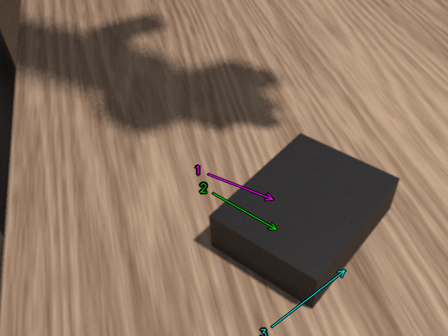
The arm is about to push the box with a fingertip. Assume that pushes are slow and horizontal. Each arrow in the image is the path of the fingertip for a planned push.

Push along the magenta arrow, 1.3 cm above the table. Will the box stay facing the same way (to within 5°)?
Yes
